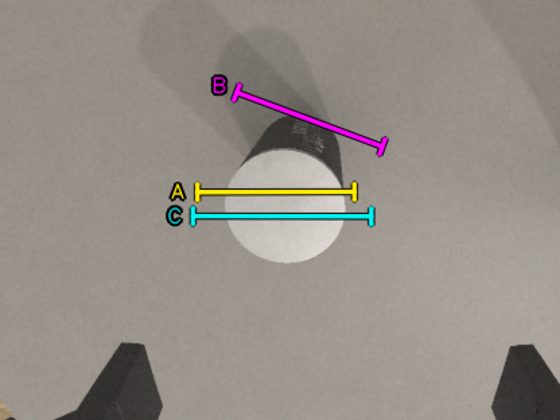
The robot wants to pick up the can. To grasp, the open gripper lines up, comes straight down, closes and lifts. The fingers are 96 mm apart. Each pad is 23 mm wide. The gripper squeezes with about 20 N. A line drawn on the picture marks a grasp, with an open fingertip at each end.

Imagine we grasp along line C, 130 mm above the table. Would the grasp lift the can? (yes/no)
no
